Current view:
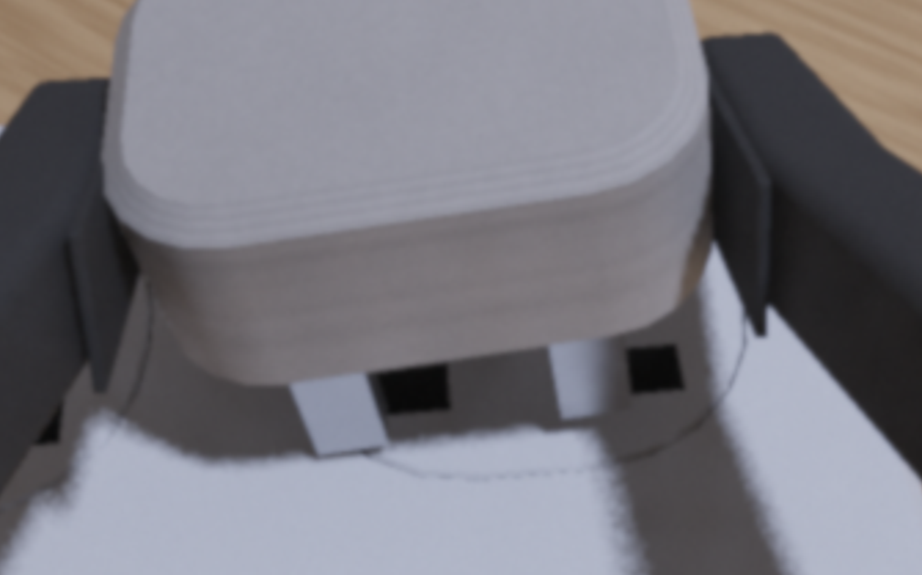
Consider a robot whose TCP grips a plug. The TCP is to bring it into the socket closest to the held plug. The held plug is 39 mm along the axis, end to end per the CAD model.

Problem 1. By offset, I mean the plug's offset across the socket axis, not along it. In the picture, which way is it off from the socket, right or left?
left
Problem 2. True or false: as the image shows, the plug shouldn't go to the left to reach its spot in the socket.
True
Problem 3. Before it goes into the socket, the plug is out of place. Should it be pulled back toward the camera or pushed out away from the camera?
Pushed out
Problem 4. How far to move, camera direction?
5 mm away from the camera.
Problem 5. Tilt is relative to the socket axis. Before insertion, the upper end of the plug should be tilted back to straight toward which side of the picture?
Right
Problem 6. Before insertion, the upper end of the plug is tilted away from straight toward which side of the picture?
Left
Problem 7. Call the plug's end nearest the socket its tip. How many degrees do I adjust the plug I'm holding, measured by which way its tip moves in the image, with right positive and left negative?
-7°
